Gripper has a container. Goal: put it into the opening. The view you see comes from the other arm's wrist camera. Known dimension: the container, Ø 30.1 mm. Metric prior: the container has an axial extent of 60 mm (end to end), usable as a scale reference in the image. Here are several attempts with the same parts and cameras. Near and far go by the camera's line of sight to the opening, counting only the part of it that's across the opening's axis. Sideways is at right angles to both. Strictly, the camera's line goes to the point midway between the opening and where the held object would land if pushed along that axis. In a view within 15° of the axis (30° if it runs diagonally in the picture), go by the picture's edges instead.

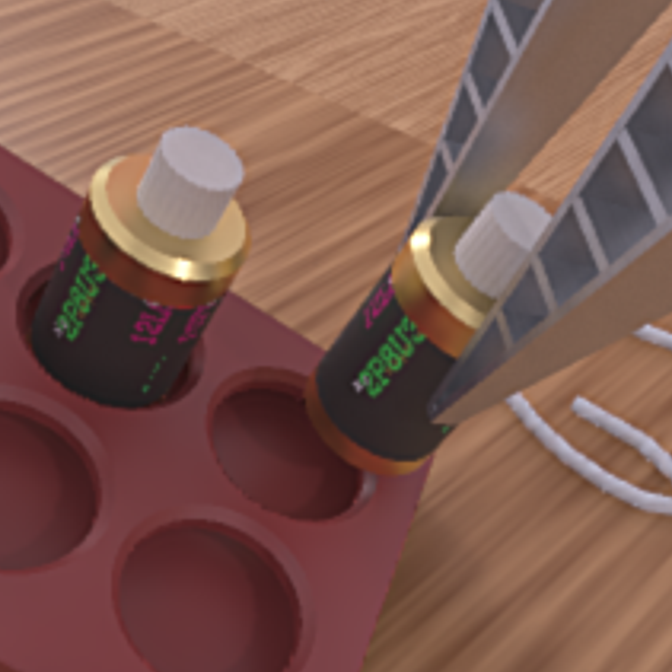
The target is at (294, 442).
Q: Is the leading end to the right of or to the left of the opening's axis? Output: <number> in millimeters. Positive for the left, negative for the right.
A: -8.4
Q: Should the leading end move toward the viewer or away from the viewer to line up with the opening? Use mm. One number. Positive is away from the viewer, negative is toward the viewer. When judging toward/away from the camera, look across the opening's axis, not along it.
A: -13.7
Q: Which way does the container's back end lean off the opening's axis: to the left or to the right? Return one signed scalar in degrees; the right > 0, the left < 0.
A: 0
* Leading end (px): (365, 420)
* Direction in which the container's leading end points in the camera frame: [-0.46, 0.57, 0.68]

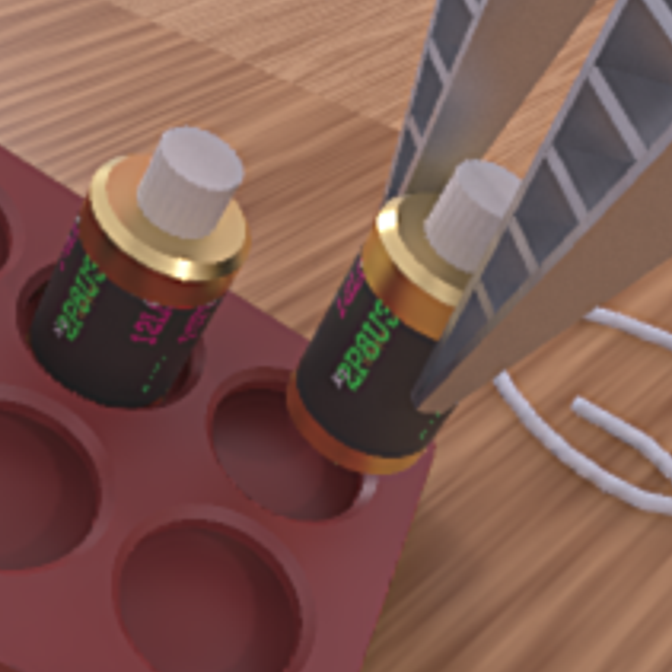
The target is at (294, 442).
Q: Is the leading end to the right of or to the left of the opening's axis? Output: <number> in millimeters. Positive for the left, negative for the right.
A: -6.4
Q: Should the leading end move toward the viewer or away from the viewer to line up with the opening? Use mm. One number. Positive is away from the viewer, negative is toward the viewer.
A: -4.1
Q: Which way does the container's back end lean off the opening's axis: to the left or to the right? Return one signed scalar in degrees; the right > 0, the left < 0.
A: -5
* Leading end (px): (353, 419)
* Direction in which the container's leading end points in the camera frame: [-0.40, 0.63, 0.67]

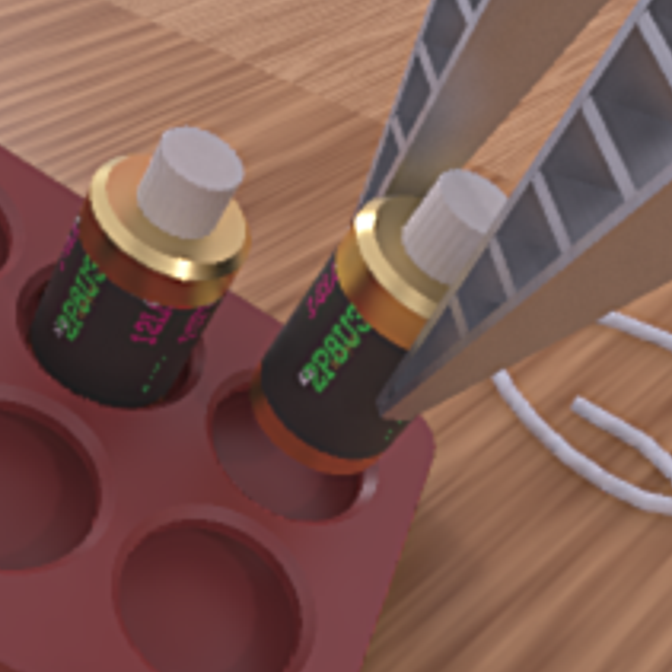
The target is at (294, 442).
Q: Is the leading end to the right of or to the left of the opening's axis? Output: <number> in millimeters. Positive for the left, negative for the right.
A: 0.0
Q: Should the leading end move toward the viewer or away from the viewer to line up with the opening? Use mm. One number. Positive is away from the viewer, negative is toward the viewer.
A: 0.0
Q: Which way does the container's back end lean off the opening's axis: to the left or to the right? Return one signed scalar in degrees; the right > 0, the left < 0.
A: 0
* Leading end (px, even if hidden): (315, 415)
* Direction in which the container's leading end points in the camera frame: [-0.46, 0.57, 0.68]

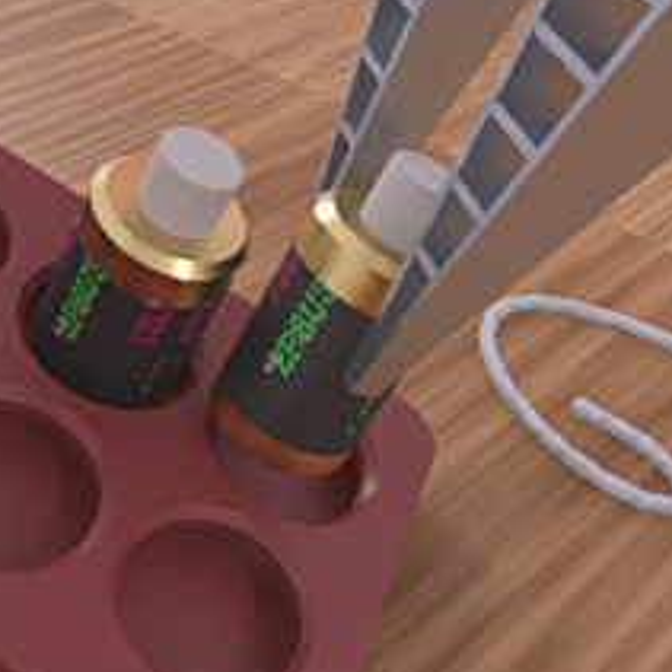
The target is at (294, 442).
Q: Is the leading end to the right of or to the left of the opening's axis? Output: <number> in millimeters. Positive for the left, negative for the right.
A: 4.9
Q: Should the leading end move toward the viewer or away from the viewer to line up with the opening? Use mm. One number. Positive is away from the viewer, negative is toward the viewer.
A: 4.3
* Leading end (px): (275, 427)
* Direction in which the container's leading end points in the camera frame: [-0.48, 0.72, 0.49]

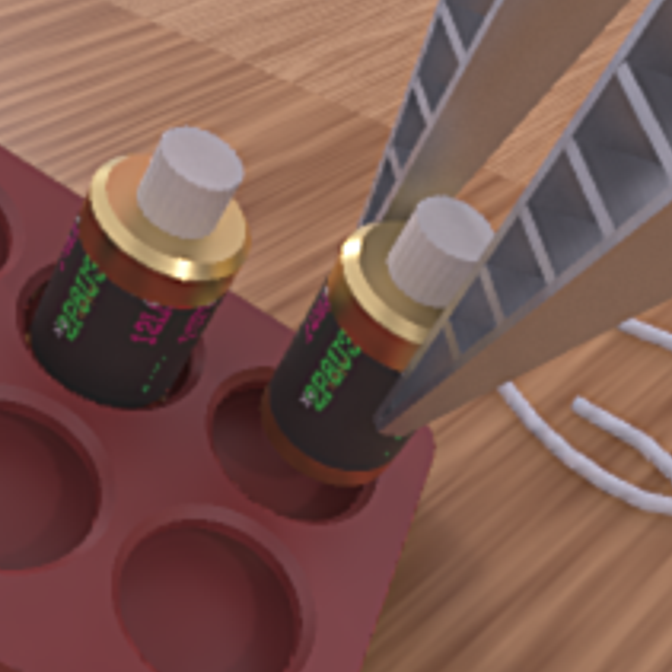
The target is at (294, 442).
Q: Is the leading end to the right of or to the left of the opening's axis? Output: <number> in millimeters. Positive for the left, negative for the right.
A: -3.4
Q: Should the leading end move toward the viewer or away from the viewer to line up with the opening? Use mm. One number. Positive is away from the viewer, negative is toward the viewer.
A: -7.3
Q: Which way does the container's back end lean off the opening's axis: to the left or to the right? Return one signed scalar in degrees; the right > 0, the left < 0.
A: -4
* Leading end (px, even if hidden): (325, 429)
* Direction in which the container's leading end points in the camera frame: [-0.39, 0.58, 0.72]

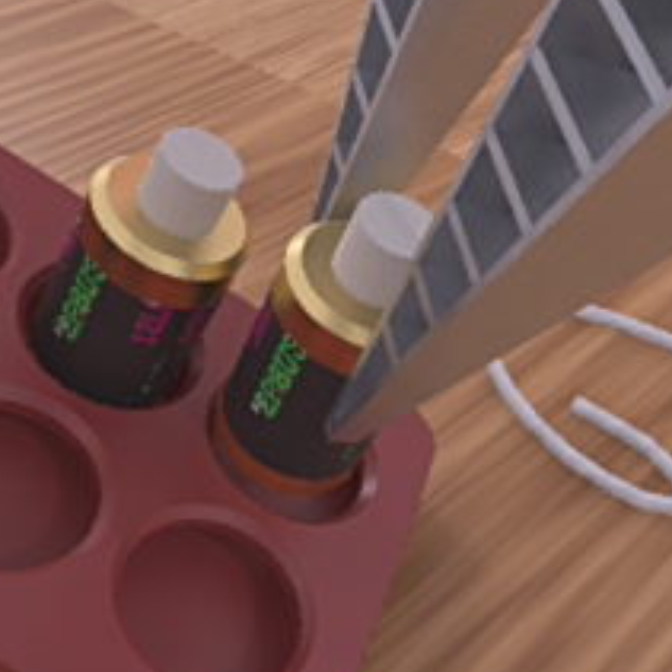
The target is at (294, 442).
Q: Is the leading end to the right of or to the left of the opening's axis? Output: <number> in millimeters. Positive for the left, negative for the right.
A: 2.2
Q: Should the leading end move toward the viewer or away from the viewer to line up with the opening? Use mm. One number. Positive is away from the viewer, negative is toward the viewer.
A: 1.9
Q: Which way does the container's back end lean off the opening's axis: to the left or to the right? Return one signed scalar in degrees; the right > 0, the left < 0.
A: -5
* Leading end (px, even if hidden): (285, 436)
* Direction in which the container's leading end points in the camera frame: [-0.36, 0.59, 0.73]

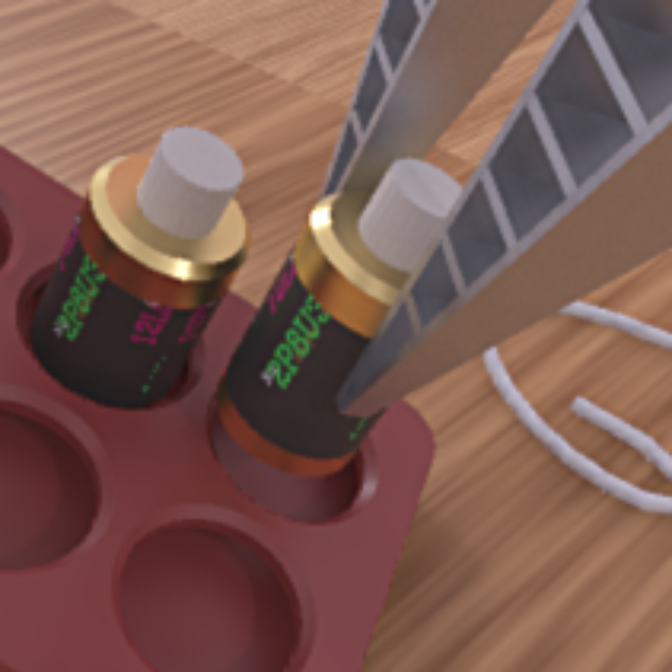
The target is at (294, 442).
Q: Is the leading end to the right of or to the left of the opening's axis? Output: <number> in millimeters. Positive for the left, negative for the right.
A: 4.4
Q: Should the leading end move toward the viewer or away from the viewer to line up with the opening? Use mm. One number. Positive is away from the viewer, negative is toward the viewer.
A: 3.4
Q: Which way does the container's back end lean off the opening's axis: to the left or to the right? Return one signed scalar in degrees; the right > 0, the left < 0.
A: -3
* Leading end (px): (283, 421)
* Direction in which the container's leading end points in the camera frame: [-0.45, 0.64, 0.63]
